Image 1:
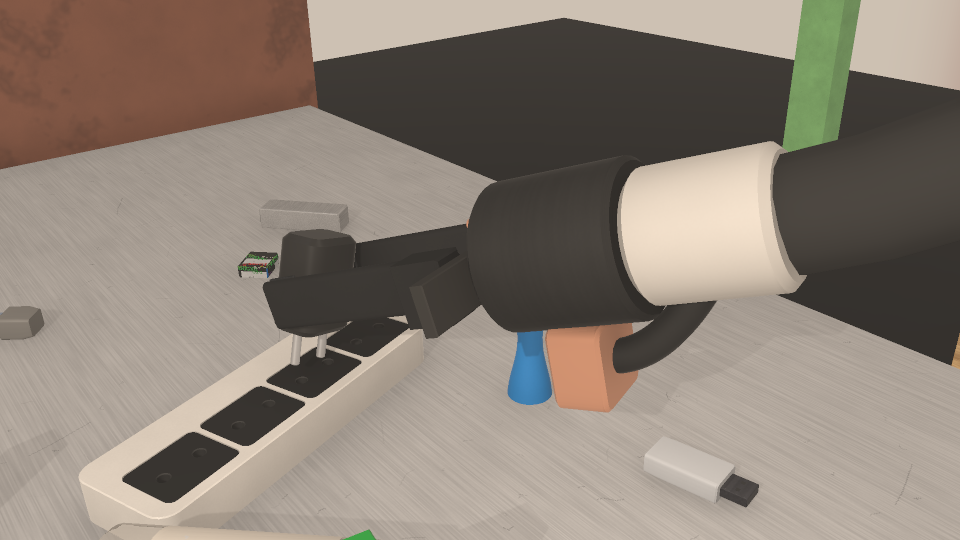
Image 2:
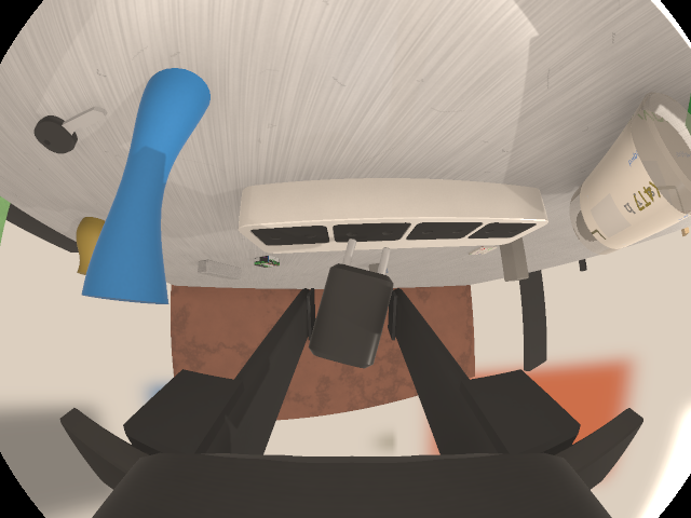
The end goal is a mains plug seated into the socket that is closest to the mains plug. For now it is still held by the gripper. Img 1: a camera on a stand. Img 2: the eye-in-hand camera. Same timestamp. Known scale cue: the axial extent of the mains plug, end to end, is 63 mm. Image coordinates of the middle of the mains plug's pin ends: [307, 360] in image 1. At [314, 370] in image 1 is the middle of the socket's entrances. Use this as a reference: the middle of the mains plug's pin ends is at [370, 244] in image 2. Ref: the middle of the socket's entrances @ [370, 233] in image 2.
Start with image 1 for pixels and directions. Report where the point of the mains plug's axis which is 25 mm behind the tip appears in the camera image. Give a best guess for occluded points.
[312, 311]
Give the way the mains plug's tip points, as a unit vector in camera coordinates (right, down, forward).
[-0.13, 0.97, 0.19]
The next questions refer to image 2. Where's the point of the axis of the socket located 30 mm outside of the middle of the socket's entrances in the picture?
[373, 290]
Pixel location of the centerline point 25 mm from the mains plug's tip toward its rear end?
[358, 289]
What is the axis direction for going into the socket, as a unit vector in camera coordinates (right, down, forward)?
[-0.05, -0.98, 0.21]
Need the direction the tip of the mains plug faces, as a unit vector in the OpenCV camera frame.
[0.25, -0.94, 0.21]
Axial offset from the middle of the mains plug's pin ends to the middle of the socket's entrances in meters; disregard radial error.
0.005 m
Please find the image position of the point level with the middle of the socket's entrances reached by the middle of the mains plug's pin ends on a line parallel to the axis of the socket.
[369, 235]
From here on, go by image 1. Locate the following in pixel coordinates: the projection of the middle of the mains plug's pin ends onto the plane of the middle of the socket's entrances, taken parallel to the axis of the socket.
[308, 368]
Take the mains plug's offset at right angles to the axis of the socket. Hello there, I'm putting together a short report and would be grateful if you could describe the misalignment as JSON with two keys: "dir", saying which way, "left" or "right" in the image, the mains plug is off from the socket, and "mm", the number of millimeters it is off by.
{"dir": "left", "mm": 3}
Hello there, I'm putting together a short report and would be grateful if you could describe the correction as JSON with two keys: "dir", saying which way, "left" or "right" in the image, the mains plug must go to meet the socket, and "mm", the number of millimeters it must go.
{"dir": "right", "mm": 3}
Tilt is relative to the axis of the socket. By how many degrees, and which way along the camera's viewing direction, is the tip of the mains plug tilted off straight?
13° toward the camera
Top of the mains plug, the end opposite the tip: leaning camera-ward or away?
Away
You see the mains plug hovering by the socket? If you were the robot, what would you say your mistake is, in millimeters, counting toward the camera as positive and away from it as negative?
-3 mm
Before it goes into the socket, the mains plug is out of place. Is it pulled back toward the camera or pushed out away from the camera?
Pushed out
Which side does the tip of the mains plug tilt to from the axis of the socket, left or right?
left
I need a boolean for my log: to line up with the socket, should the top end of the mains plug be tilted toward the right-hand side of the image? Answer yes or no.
no
